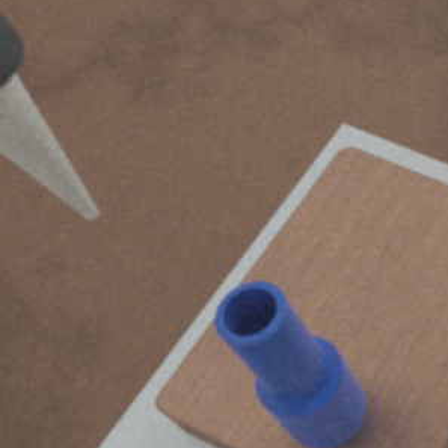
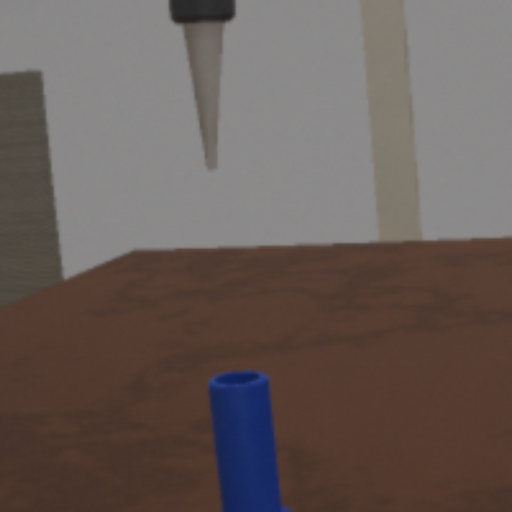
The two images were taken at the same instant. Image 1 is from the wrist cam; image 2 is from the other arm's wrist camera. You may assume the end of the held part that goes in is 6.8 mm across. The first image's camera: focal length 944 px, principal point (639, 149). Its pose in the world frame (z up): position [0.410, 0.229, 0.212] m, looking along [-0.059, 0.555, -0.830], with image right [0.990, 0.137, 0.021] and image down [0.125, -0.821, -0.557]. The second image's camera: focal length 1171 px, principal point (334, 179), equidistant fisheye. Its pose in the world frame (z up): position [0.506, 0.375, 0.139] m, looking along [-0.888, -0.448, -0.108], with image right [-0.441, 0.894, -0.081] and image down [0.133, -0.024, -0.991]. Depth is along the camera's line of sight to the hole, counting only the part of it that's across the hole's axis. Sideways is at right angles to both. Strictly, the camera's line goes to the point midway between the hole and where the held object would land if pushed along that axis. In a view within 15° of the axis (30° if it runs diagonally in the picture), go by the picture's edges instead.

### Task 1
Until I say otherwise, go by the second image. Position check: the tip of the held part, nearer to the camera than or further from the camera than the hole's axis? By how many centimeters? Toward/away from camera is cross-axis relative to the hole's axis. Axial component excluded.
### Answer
further, 0.66 cm
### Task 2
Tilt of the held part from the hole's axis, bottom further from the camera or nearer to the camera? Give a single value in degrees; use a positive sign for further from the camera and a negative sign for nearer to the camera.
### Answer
0
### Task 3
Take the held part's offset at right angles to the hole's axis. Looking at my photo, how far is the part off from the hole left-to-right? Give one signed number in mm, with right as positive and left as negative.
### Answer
-0.9 mm
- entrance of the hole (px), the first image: (250, 311)
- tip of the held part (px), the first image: (92, 214)
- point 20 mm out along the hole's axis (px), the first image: (198, 244)
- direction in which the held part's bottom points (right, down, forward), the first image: [0.00, 0.58, 0.82]
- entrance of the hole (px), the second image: (237, 378)
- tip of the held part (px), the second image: (211, 169)
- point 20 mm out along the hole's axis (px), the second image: (225, 257)
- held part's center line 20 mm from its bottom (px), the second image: (204, 47)
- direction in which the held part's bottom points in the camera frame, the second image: [0.05, 0.99, 0.10]
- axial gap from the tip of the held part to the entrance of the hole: 3.36 cm
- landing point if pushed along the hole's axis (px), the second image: (231, 368)
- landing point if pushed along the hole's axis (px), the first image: (203, 335)
